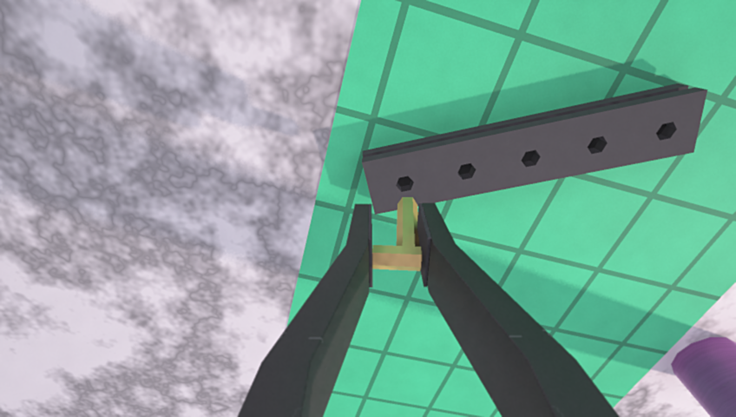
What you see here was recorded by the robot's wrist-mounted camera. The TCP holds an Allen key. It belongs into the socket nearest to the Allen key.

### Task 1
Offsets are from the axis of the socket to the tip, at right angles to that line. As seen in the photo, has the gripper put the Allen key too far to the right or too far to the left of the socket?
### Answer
It has put it too far to the left.
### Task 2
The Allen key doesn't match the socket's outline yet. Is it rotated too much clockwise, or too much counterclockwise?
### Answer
It's rotated too much clockwise.
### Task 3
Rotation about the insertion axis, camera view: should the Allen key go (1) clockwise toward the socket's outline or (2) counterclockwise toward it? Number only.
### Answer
2
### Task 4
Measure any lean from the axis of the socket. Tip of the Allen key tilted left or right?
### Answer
Right
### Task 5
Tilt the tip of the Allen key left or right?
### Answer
Left
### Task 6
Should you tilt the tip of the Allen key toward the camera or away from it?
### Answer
away
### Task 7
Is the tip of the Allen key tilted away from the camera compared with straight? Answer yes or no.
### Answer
no
